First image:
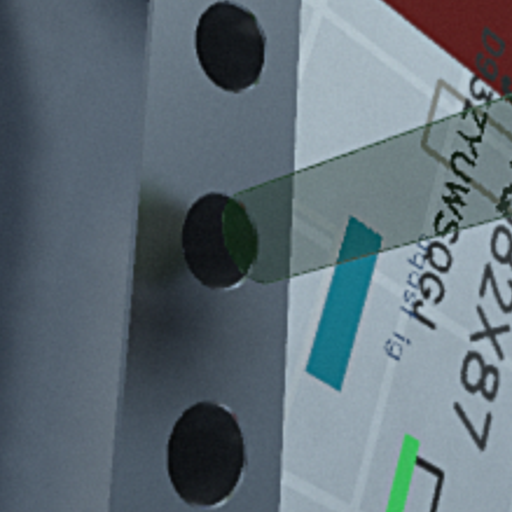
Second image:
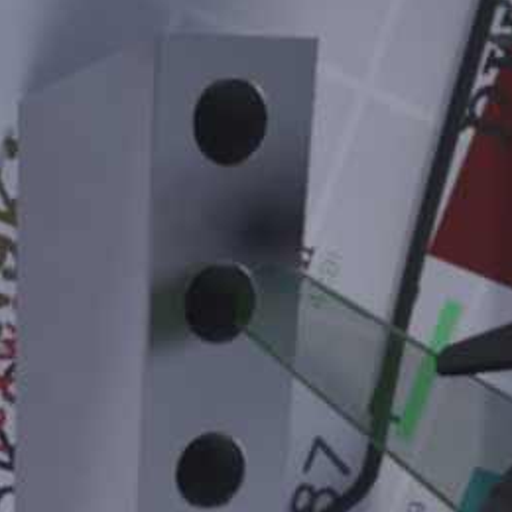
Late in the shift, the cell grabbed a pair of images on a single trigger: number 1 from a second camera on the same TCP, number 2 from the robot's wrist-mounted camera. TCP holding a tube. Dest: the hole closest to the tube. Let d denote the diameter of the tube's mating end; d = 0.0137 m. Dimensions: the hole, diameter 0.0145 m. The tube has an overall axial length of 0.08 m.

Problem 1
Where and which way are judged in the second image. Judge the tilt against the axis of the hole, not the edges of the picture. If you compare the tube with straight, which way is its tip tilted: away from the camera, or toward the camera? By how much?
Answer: Away from the camera, 10 degrees
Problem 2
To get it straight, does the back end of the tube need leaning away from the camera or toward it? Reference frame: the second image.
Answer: Away from the camera
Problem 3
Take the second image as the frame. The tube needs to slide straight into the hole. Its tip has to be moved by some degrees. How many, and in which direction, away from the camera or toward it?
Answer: 10 degrees, toward the camera.
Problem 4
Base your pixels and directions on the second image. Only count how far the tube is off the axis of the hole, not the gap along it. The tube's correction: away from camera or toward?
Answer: Toward the camera.
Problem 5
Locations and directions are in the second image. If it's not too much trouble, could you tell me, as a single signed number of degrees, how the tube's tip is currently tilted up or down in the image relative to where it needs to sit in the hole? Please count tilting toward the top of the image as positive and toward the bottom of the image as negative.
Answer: +16°
